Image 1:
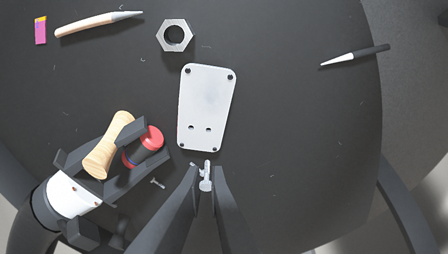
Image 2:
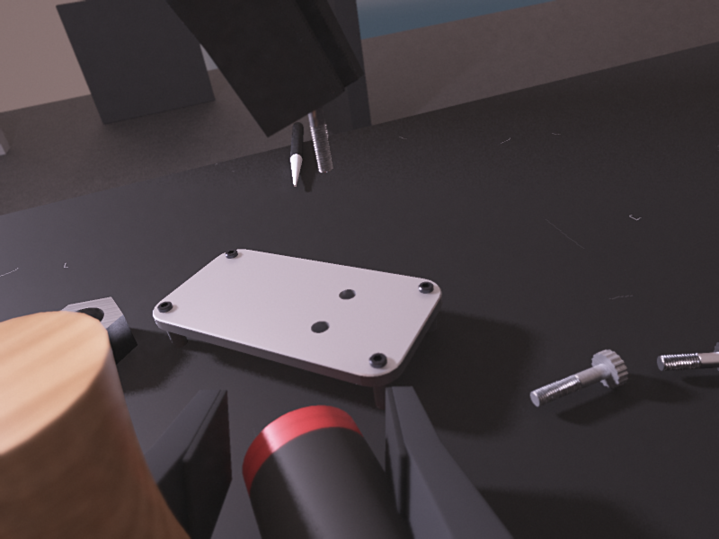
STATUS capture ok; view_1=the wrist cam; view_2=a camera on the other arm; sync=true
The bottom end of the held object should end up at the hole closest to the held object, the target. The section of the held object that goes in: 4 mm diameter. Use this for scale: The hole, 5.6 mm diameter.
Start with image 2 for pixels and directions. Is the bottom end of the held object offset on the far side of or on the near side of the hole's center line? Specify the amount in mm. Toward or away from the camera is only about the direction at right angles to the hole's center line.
0.7 mm to the far side
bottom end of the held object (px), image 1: (207, 161)
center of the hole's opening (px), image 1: (208, 130)
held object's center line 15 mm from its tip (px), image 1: (206, 176)
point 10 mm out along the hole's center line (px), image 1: (208, 136)
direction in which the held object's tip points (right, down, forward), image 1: [-0.03, -0.57, 0.82]
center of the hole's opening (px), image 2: (347, 294)
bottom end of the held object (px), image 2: (326, 169)
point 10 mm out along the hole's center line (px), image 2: (342, 267)
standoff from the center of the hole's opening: 41.0 mm
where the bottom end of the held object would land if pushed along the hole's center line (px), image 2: (348, 293)
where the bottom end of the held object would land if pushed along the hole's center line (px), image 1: (209, 130)
